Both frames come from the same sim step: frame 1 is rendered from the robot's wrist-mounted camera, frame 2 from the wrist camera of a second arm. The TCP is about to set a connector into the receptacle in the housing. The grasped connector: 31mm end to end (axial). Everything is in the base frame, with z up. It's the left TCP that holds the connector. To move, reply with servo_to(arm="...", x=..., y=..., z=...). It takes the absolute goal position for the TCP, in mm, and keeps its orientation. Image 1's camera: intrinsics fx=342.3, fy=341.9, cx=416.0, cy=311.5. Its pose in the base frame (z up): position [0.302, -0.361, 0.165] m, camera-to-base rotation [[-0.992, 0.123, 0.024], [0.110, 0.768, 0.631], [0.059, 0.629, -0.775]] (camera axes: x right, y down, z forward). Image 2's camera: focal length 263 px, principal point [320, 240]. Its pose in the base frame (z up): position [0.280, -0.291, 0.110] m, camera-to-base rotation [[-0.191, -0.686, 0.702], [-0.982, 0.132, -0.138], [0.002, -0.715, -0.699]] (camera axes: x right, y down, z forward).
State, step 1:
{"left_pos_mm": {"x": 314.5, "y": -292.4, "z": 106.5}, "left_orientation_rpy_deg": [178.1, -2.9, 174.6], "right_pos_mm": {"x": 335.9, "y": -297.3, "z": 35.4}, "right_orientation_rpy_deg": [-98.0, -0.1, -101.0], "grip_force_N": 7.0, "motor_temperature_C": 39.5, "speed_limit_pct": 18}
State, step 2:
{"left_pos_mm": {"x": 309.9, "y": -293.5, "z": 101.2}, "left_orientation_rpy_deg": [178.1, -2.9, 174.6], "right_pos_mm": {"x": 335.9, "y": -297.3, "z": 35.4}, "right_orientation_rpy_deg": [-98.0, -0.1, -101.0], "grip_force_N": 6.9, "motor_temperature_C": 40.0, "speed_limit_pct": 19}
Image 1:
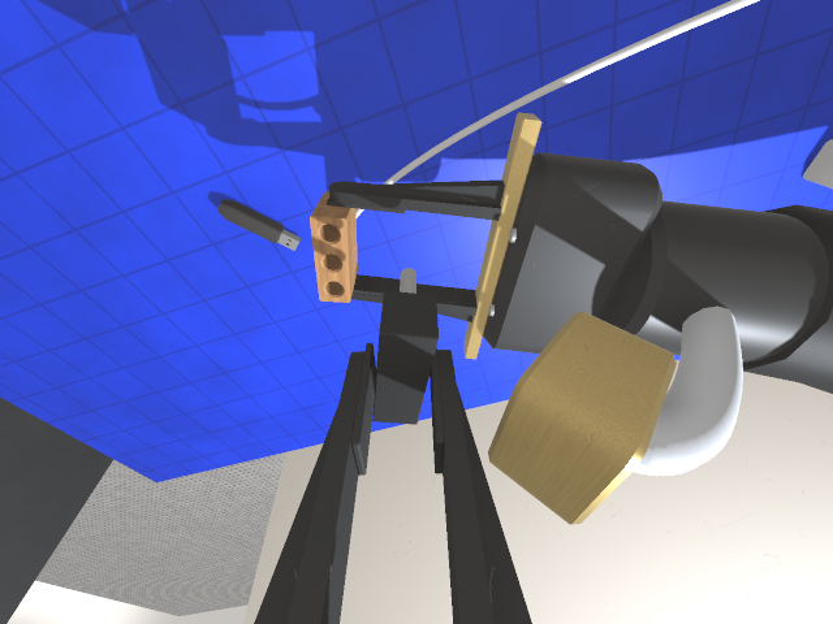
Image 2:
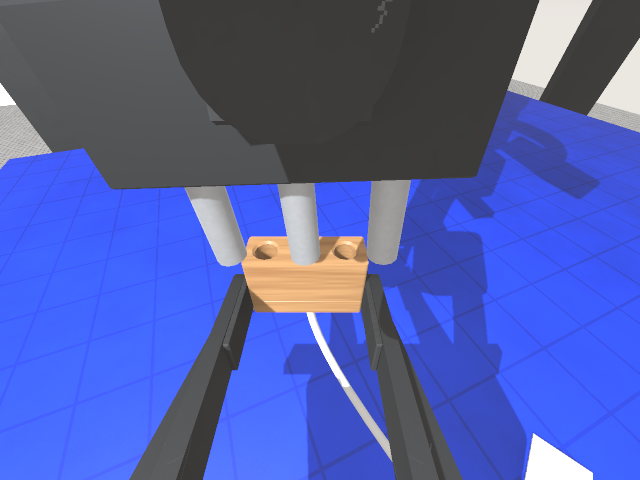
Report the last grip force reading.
6.9 N
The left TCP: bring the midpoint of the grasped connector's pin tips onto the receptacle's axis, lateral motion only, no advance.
servo_to(arm="left", x=337.6, y=-296.9, z=99.7)
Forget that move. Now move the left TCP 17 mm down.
servo_to(arm="left", x=309.9, y=-293.5, z=84.2)
